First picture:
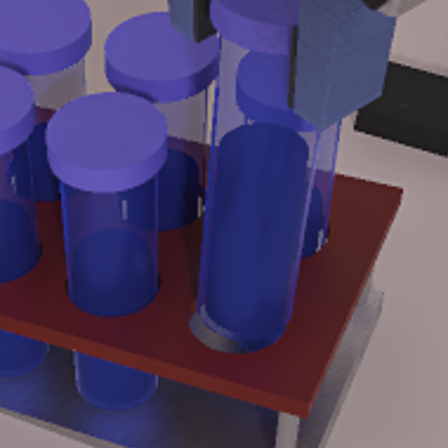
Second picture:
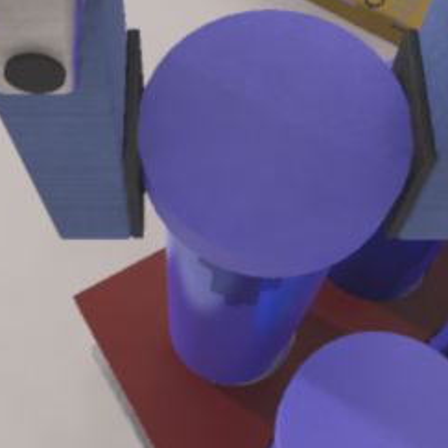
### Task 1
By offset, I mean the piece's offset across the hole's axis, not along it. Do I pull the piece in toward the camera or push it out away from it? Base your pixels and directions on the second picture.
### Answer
Push it out away from the camera, 1.2 mm.
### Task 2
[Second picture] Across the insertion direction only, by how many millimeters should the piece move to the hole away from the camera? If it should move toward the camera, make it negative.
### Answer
+1.2 mm
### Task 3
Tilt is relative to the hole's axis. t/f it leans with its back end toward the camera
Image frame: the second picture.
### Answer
true
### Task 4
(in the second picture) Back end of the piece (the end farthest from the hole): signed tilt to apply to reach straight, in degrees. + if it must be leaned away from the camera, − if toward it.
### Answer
3°
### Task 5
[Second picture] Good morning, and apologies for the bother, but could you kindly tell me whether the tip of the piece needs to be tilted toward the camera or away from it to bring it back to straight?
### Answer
Toward
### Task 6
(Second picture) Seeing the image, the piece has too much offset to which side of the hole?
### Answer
The left
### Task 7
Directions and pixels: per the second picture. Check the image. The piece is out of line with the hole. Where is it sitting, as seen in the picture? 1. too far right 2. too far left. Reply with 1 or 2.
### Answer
2
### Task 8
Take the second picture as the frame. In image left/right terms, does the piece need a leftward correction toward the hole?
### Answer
No
